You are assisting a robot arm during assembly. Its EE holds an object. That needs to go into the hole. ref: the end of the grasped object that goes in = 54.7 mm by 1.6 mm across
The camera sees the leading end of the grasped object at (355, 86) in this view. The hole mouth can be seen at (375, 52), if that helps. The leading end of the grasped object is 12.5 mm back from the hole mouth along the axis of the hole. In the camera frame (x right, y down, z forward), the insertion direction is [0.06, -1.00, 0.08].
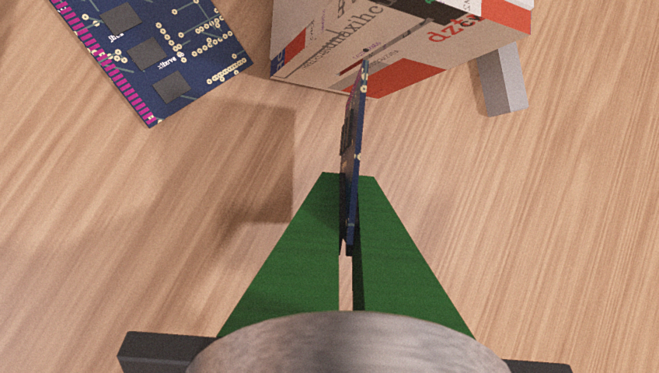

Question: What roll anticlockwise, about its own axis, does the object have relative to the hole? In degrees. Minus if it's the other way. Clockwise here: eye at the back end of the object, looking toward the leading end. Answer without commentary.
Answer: +24
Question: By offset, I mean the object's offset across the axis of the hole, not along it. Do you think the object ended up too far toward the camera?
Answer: Yes
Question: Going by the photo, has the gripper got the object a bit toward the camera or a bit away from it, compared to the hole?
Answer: A bit toward the camera, 1.8 mm.
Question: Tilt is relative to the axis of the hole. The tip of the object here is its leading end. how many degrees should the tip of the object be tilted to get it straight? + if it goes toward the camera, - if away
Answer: -3°
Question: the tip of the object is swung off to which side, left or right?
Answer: right
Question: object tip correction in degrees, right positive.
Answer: -2
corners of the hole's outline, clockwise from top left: (335, 74), (427, 17), (433, 20), (340, 76)
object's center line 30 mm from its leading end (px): (346, 177)
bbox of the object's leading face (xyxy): [345, 60, 368, 104]
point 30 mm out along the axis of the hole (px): (371, 141)
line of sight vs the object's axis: 75°
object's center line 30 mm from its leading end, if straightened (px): (350, 177)
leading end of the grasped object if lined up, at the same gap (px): (374, 88)
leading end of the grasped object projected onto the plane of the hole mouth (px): (357, 49)
